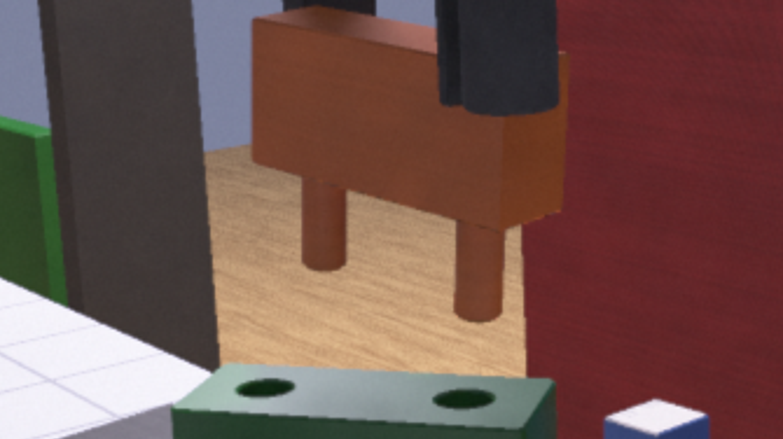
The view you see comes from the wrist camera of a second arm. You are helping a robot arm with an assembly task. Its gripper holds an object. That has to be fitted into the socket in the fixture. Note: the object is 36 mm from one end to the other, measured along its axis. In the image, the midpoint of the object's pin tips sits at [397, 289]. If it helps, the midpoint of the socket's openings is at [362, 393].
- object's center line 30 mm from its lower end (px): [402, 75]
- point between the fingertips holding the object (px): [406, 79]
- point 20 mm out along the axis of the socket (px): [354, 249]
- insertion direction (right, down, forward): [0.07, 0.97, 0.23]
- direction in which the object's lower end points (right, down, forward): [0.00, 0.95, 0.31]
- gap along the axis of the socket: 12.1 mm
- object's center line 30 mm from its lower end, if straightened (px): [386, 72]
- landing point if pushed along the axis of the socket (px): [402, 374]
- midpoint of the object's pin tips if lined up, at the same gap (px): [357, 306]
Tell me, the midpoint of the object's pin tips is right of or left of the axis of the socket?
right
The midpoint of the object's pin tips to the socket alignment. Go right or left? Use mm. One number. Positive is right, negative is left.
-5.6
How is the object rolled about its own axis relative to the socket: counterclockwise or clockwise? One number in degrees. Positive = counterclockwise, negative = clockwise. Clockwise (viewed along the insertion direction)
-25
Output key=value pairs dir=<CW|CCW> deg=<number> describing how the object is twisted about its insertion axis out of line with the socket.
dir=CW deg=25
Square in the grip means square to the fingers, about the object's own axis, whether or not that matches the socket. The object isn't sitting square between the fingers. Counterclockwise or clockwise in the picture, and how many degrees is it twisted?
Counterclockwise, 25°
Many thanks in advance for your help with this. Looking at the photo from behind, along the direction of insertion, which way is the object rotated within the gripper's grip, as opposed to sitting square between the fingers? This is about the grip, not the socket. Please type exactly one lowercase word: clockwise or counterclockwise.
counterclockwise
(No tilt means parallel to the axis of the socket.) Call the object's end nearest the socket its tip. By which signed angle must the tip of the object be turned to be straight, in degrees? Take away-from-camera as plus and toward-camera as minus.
-5°
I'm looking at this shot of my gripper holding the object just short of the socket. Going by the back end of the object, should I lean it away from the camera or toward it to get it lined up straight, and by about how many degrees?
Away from the camera, 5°
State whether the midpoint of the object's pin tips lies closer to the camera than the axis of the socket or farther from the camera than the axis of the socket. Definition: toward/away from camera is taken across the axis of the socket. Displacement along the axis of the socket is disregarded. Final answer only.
farther
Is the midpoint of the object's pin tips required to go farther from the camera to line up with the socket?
no
